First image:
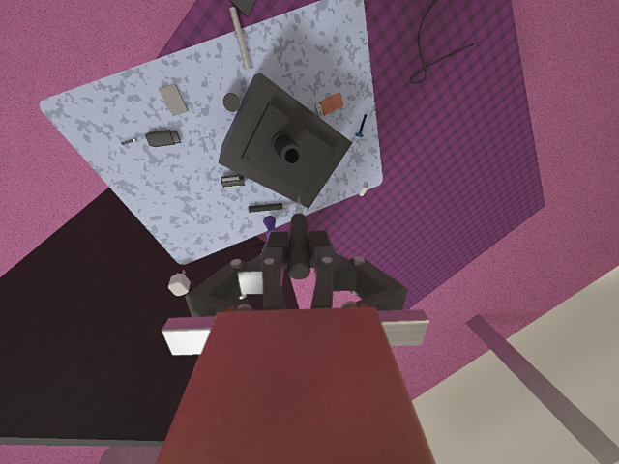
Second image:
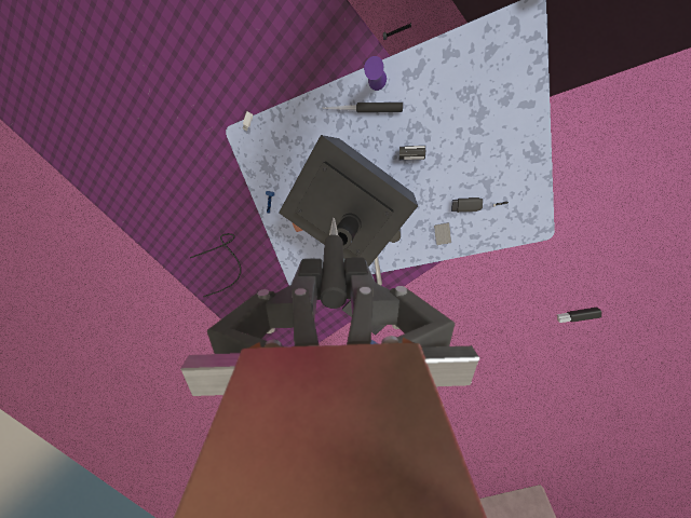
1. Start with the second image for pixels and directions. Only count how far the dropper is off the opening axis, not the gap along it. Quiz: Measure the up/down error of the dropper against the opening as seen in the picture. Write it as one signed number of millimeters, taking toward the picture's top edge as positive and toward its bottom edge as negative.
+29 mm
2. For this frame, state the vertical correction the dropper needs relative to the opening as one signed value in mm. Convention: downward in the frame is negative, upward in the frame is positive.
-29 mm
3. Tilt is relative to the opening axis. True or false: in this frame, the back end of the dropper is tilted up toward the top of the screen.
False
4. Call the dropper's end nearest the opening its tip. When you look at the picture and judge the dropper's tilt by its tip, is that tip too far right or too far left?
The tip is too far left.
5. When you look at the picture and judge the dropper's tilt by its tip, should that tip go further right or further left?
The tip should go further right.
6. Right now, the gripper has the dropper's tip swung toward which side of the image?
Left
